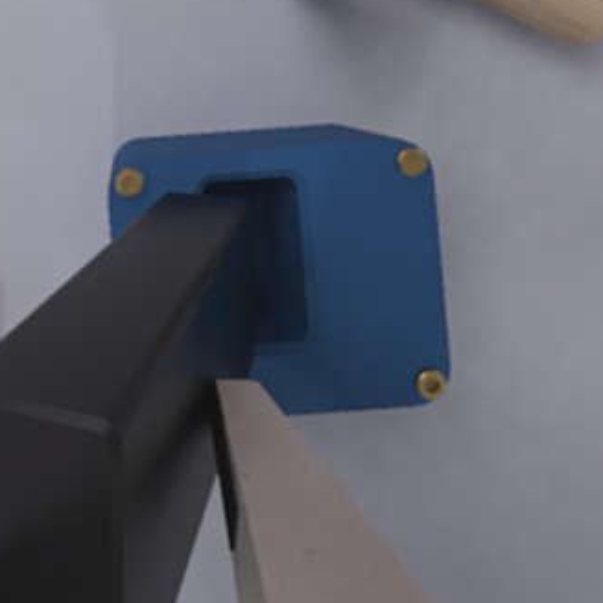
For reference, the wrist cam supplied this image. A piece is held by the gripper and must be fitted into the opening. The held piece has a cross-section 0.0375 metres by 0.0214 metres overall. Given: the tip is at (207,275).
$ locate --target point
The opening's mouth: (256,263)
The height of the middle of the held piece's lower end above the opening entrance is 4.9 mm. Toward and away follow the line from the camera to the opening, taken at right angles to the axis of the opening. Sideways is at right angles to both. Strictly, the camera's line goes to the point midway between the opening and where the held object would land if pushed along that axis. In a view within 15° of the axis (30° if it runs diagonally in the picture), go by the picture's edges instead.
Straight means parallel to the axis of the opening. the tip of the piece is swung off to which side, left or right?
right
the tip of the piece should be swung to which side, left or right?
left
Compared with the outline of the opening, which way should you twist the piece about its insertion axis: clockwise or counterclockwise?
Twist it counterclockwise.
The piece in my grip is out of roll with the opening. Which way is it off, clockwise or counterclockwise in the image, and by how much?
Clockwise, by 5°.
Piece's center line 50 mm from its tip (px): (133,398)
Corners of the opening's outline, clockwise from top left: (201,183), (298,176), (312,344), (214,351)
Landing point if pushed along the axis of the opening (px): (205,269)
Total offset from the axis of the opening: 12.2 mm
